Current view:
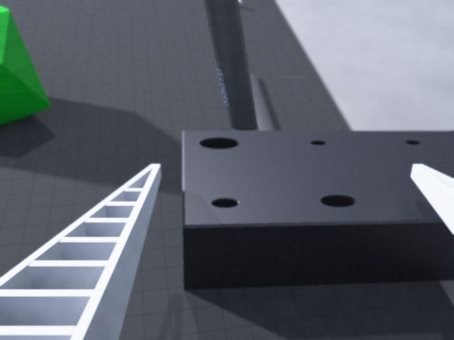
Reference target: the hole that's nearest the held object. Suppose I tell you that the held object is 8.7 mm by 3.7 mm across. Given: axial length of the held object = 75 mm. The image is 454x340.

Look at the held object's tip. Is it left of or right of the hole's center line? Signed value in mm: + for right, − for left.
+3.4

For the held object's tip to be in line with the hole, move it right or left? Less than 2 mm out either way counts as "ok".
left

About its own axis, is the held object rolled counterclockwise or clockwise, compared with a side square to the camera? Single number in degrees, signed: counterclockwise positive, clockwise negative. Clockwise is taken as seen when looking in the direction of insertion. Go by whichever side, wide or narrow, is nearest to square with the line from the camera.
-23

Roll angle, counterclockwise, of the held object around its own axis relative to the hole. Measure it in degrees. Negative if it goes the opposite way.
-22

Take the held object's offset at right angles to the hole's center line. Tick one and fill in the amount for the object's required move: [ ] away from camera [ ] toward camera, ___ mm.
Toward camera, 0.8 mm

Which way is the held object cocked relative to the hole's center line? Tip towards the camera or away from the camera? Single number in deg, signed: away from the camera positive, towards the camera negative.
+4

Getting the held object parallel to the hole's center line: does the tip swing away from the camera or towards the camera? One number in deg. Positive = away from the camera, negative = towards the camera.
-4

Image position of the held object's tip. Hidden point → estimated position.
(243, 127)

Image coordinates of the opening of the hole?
(225, 202)

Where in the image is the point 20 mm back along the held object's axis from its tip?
(233, 69)

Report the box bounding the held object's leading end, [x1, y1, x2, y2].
[229, 122, 258, 131]

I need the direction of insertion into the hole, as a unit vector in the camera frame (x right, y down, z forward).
[-0.06, 0.71, 0.70]

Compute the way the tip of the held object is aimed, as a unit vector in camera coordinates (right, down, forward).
[0.17, 0.66, 0.73]

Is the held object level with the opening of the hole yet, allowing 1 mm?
no

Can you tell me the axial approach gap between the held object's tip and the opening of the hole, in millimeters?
32.6

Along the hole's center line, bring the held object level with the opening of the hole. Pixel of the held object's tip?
(235, 202)

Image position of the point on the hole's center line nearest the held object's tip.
(231, 127)
